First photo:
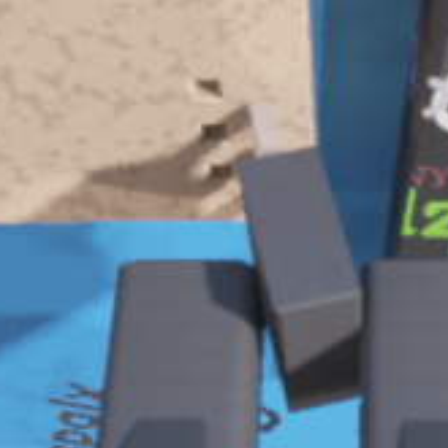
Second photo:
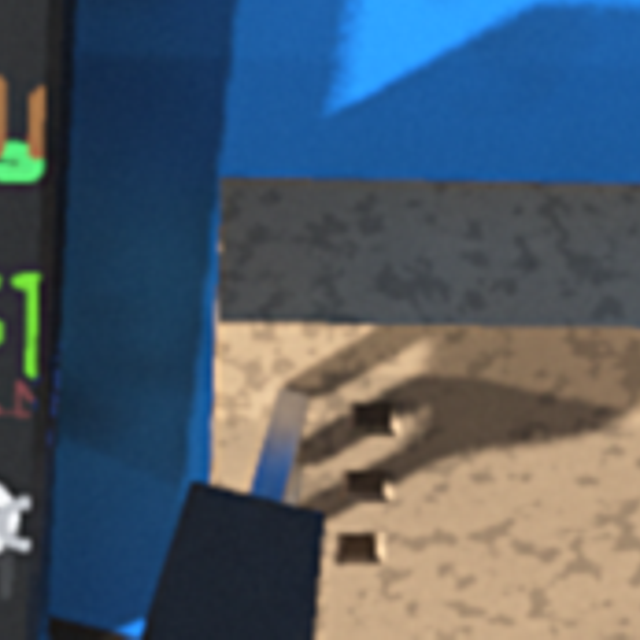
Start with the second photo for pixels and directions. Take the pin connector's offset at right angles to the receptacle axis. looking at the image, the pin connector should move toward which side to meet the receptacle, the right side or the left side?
the right side
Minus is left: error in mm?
-3.9 mm
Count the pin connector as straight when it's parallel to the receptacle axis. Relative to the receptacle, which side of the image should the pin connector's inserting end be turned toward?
Left
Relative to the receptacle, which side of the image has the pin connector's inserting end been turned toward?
Right
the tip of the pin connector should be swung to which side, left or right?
left
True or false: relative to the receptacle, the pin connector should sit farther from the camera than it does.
True
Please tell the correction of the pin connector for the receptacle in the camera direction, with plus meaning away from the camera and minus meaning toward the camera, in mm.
+2.1 mm
